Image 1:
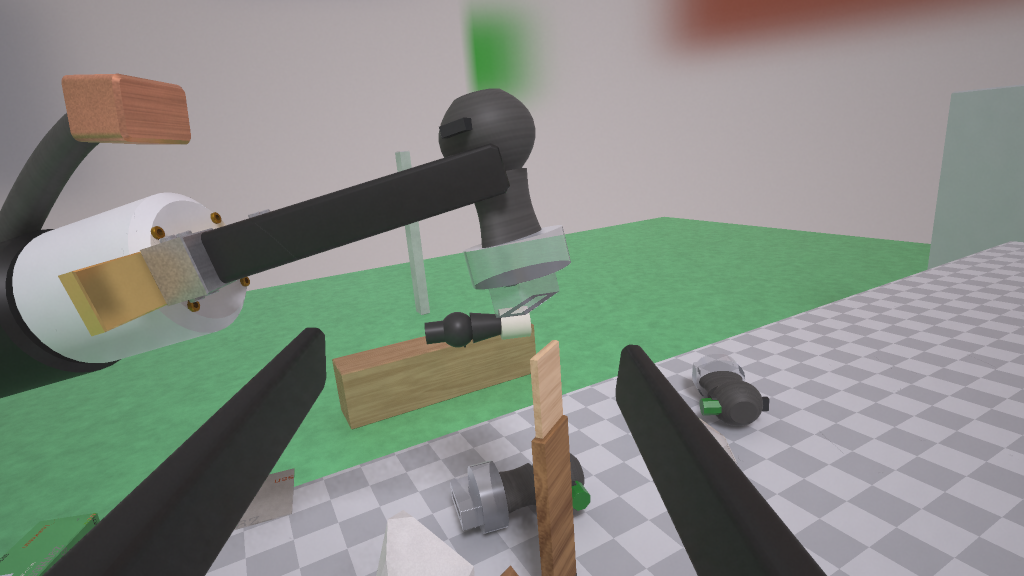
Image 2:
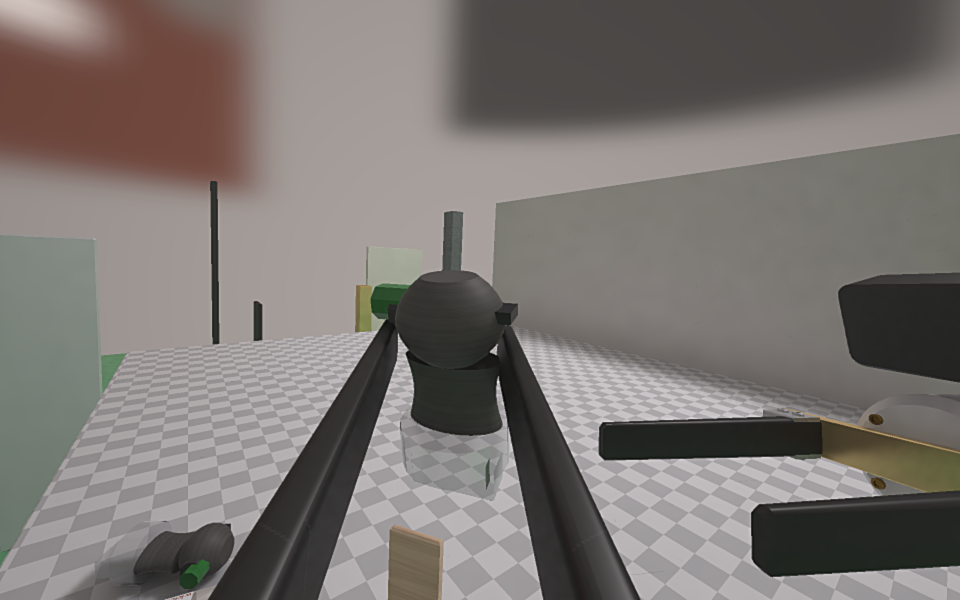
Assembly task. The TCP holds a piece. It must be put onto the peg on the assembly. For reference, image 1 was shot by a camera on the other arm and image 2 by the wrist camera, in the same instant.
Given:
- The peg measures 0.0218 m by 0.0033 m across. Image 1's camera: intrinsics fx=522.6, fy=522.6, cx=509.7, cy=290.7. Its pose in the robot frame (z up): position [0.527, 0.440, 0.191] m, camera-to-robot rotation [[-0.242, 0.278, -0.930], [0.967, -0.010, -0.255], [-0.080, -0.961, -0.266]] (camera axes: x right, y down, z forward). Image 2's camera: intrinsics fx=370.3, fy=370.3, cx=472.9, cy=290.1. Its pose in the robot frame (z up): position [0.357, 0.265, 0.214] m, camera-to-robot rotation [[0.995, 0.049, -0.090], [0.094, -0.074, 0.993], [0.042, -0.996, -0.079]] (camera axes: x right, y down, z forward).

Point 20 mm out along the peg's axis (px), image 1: [541, 302]
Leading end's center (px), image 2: [457, 478]
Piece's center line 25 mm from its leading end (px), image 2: [455, 419]
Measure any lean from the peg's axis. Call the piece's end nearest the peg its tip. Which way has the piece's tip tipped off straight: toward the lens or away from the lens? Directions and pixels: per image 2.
Away from the lens, by 10°.
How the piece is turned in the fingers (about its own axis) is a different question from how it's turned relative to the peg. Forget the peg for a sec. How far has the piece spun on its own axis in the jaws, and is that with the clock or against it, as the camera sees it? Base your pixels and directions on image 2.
22 degrees with the clock
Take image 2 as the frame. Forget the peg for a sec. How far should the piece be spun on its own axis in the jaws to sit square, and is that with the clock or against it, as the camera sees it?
22 degrees against the clock
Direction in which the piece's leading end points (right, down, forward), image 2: [0.03, 0.97, 0.26]
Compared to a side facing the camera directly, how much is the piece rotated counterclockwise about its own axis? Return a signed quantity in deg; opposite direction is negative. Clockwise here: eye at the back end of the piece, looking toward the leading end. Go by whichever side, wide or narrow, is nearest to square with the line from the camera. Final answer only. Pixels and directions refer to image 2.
-23
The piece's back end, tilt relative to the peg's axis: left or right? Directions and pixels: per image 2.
Left
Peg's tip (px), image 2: [416, 532]
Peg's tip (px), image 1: [544, 348]
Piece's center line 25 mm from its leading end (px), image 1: [513, 240]
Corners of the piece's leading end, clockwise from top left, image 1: [495, 318], [532, 295], [560, 290], [526, 314]
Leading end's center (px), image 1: [529, 304]
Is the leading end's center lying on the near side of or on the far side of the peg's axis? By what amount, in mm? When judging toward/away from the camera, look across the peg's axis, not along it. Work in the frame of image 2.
Near side, 4 mm
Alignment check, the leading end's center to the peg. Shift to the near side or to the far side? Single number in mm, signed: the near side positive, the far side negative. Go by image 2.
-4
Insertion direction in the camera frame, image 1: [0.08, 0.96, 0.27]
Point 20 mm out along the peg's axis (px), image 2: [417, 483]
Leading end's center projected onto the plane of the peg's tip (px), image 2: [455, 540]
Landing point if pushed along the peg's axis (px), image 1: [533, 363]
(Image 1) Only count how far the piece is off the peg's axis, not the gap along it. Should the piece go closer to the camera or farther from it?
Farther
